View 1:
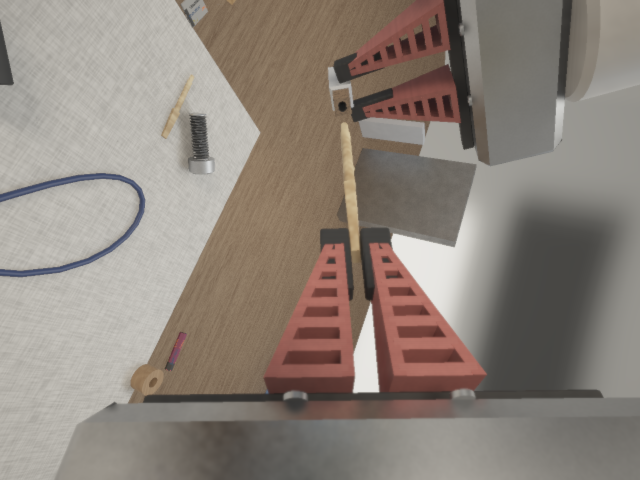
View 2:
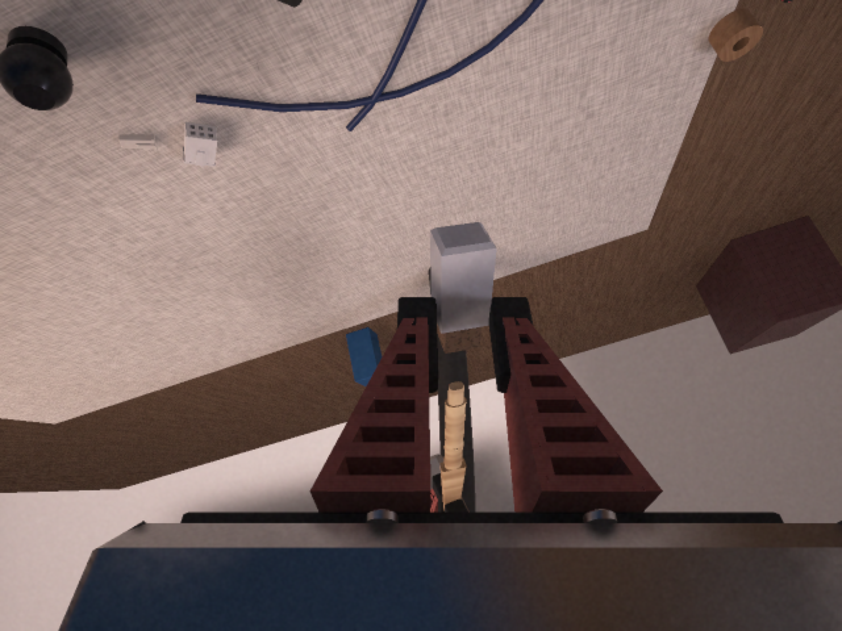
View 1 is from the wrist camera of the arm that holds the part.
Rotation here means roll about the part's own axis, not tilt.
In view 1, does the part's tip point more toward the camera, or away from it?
away

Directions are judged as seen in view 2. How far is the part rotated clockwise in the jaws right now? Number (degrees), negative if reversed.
+9
